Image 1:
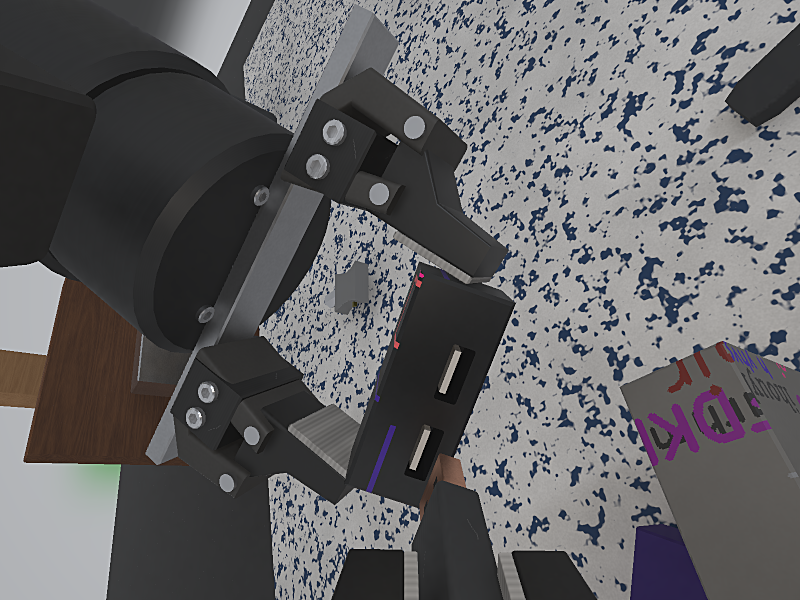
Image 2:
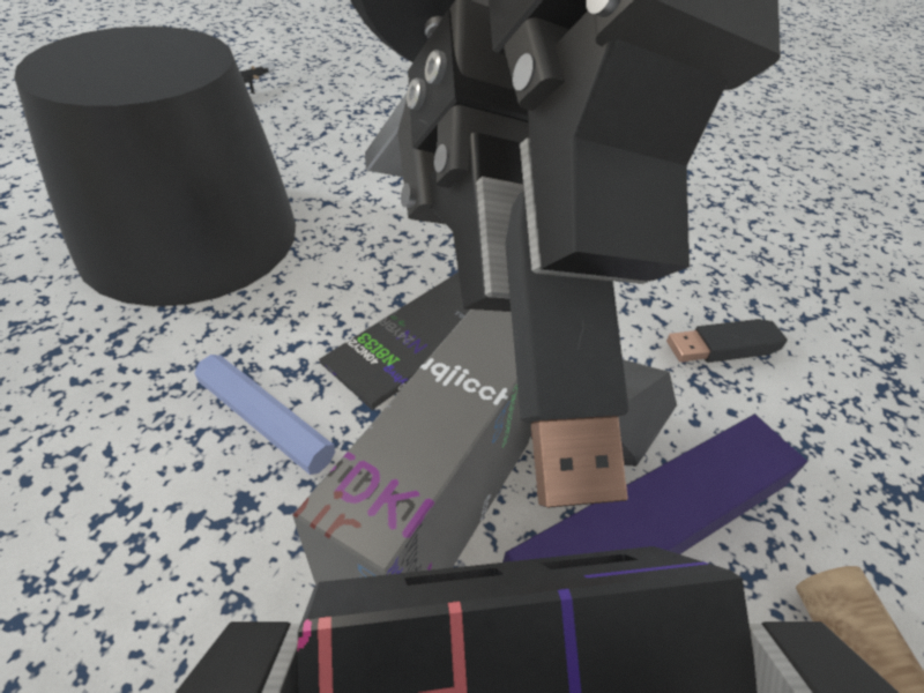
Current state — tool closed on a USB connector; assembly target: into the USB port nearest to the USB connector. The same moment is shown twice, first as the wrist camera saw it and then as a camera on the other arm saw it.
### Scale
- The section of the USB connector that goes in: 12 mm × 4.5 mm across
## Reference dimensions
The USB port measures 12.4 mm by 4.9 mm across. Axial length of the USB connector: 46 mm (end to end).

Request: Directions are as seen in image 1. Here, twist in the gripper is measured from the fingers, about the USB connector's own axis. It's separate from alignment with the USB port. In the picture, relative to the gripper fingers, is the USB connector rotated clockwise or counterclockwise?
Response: It's rotated clockwise.
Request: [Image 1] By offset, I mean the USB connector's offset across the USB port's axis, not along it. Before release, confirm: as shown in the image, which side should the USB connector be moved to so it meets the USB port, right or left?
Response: Left
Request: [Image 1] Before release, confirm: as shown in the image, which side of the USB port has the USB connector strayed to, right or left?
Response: Right
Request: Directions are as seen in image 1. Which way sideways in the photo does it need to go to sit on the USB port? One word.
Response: left
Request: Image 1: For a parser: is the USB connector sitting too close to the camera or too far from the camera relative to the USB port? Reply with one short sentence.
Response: It is too far from the camera.
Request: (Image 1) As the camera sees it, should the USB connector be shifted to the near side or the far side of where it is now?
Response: the near side
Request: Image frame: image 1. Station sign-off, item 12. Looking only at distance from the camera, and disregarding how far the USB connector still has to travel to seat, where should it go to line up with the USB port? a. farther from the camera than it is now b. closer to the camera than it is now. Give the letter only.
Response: b
